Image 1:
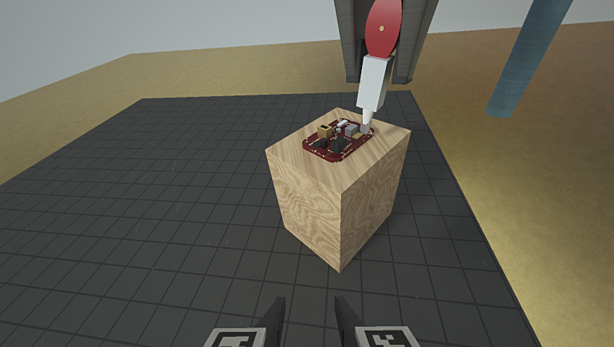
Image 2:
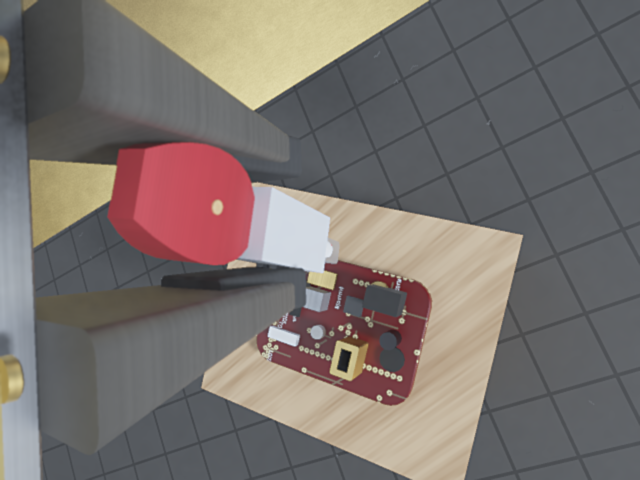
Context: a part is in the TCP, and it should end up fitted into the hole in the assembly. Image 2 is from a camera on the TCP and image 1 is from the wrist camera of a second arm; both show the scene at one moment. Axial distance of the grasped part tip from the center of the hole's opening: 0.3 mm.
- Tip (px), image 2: (335, 253)
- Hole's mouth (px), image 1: (324, 126)
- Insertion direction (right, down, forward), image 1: [0.09, 0.75, 0.66]
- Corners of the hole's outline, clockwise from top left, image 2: (341, 347), (352, 351), (347, 373), (336, 369)
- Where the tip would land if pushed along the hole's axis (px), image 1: (364, 133)
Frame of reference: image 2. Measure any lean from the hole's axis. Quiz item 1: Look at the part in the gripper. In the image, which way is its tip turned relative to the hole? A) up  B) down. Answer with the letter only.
B
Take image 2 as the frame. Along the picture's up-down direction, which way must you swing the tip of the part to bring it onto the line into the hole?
Upward
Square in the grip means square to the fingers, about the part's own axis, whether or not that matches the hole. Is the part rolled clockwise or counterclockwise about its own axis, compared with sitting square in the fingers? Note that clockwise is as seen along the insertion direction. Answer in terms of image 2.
Clockwise
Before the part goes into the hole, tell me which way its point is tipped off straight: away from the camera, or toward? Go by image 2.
Away
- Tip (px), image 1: (364, 133)
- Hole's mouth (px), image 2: (344, 360)
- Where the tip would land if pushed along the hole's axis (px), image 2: (335, 253)
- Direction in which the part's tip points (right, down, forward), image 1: [0.01, 0.71, 0.70]
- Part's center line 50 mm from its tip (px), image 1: (378, 63)
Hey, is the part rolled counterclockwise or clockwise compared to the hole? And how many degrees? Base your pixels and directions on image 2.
Counterclockwise, 8°
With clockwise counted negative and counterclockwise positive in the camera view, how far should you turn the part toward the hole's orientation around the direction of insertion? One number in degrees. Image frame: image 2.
-8°
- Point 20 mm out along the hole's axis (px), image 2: (318, 375)
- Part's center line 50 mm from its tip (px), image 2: (251, 225)
